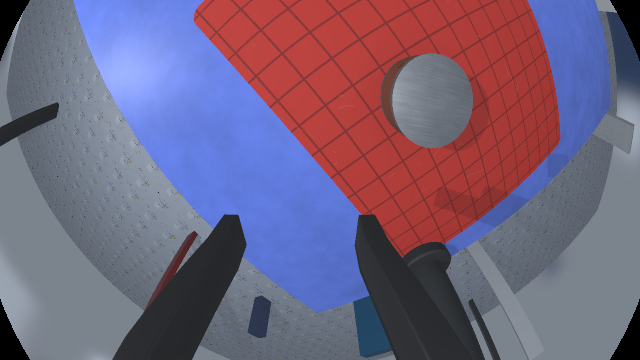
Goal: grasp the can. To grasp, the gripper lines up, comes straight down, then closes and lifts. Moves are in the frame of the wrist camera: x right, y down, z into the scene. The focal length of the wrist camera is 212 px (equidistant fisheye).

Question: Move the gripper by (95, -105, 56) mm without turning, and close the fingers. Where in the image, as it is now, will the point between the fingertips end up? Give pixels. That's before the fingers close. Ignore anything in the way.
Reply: (415, 90)

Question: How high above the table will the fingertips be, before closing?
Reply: 23 mm

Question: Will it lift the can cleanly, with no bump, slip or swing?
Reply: No

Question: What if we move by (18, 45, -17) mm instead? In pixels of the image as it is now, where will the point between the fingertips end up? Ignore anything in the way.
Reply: (333, 323)

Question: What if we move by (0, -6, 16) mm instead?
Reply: (300, 215)

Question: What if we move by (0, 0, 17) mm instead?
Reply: (301, 225)

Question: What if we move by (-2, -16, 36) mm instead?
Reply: (300, 196)
